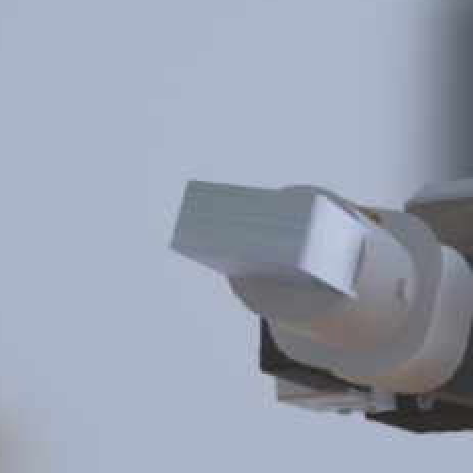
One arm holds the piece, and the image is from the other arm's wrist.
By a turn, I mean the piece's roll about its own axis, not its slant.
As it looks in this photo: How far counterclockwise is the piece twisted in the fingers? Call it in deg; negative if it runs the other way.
-15

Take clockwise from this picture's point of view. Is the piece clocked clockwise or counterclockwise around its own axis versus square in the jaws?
clockwise

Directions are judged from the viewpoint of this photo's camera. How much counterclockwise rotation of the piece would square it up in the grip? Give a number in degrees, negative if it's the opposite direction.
15
